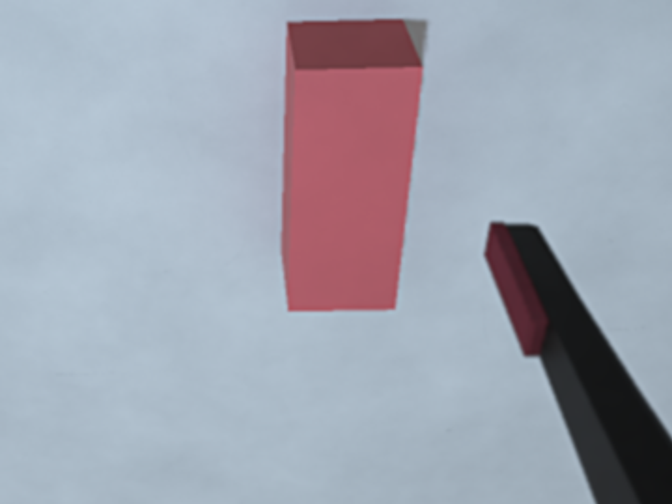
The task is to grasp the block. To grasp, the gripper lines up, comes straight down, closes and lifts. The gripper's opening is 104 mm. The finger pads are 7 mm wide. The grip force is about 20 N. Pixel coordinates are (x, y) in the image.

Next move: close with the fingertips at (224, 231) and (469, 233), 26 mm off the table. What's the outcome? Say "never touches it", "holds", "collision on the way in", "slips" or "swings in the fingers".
holds
